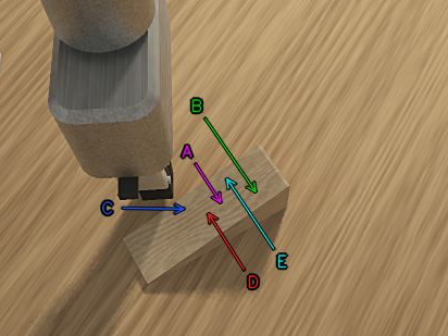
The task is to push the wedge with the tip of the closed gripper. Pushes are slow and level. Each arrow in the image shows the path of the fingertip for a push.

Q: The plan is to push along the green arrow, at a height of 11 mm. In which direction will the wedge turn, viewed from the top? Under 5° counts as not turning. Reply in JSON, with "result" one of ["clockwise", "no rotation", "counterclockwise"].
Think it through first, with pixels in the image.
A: The push goes from (205, 118) to (255, 191).
In the image, it goes mostly down.
The center of mass is at (224, 206).
The push's line passes right of the center of mass.
Pushing down, right of the center of mass, turns it clockwise.
Answer: {"result": "clockwise"}
